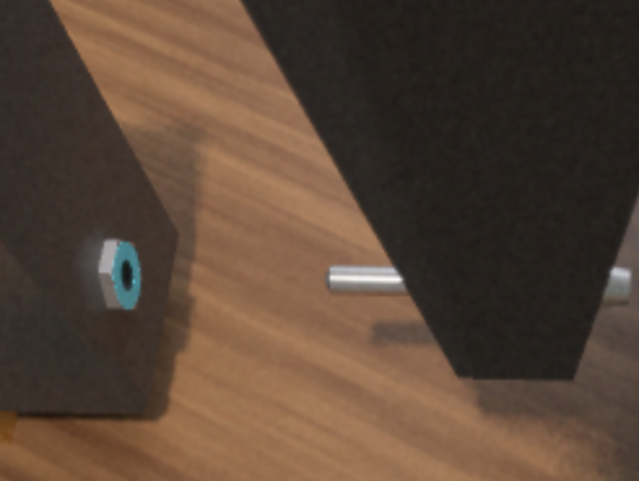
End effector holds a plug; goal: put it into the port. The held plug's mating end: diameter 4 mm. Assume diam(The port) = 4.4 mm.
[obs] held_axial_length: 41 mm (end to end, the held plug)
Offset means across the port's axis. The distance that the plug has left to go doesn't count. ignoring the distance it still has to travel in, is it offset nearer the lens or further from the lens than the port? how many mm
nearer the lens, 3.4 mm
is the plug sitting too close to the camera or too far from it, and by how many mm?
too close to the camera, 3.4 mm
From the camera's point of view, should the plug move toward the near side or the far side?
Toward the far side.
